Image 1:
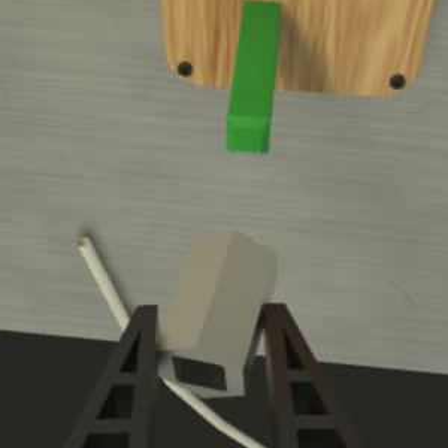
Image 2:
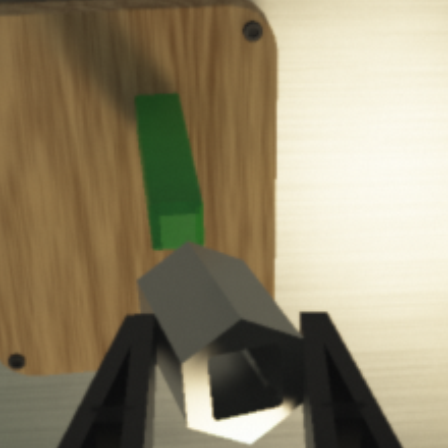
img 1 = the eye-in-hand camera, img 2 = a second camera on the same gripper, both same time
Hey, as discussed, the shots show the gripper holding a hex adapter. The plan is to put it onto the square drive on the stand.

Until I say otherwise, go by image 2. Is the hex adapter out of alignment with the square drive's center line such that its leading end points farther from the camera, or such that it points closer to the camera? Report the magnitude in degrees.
Farther, 6 degrees
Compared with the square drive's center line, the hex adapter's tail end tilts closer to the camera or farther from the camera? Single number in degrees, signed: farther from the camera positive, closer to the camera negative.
-6
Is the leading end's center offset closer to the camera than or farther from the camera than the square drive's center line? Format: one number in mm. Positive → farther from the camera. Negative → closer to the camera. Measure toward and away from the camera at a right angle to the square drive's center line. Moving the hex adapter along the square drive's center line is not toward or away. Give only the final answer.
-5.7
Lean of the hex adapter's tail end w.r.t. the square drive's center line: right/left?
Right
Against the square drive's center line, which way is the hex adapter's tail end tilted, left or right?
Right
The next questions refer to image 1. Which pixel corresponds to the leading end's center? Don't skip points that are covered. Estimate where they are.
[236, 258]
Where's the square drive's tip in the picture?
[247, 139]
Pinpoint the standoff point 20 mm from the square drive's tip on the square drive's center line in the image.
[240, 201]
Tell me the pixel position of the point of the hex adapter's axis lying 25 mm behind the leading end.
[202, 365]
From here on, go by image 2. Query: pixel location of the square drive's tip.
[178, 230]
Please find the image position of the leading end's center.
[192, 297]
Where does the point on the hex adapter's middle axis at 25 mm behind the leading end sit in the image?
[242, 376]
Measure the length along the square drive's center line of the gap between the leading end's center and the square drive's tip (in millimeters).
30.5 mm
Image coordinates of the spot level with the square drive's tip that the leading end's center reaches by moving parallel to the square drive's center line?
[175, 202]
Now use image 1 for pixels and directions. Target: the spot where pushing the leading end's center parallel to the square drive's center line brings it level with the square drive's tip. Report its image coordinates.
[247, 160]
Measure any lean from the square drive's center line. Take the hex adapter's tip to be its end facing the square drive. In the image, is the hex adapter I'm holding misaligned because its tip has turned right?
Yes
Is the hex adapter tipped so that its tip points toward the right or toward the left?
Its tip points toward the right.
